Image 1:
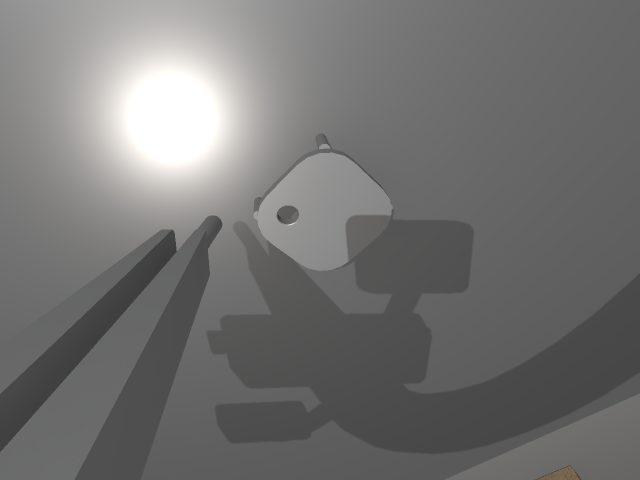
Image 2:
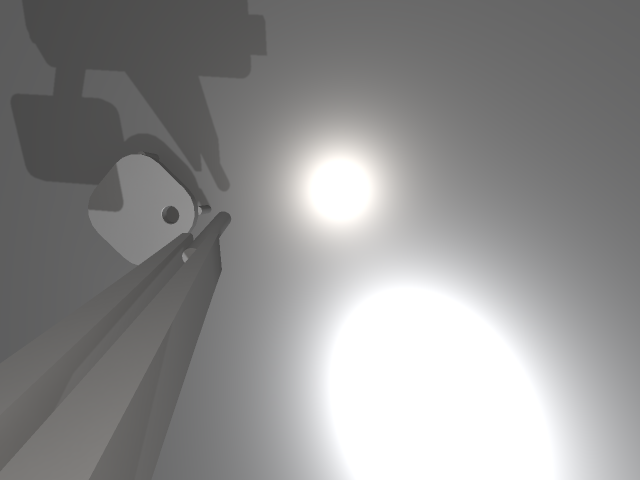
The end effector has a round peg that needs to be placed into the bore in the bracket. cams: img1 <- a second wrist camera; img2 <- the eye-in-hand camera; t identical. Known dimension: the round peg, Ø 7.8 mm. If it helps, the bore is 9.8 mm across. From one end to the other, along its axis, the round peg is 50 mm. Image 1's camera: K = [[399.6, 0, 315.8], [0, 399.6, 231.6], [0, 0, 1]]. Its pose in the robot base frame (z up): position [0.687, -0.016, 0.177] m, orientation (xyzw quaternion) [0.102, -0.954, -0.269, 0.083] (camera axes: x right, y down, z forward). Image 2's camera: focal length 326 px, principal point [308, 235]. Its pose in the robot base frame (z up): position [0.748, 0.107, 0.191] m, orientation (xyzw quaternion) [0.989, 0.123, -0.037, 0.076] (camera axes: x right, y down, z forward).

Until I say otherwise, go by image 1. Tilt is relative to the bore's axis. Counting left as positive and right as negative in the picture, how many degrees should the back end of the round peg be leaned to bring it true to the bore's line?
-7°
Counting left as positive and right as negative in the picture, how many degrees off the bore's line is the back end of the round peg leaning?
7°
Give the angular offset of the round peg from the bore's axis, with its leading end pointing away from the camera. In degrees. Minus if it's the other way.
+11
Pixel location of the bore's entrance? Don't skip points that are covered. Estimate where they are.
[288, 215]
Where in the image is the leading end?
[213, 223]
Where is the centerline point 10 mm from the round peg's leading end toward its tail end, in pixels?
[207, 231]
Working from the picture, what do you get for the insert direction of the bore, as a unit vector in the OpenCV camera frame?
[-0.10, -0.53, 0.84]
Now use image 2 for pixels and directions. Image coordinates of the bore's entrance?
[170, 214]
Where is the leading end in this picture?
[223, 218]
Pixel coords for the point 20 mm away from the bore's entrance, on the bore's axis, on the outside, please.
[149, 218]
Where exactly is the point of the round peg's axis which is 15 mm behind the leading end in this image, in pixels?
[216, 227]
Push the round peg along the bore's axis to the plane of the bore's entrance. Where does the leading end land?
[227, 217]
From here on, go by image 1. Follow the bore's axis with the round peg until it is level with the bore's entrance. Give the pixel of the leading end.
[214, 216]
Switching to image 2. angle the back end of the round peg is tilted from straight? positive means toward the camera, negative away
+3°
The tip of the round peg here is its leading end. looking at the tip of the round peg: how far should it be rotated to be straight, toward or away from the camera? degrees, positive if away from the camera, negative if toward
-3°
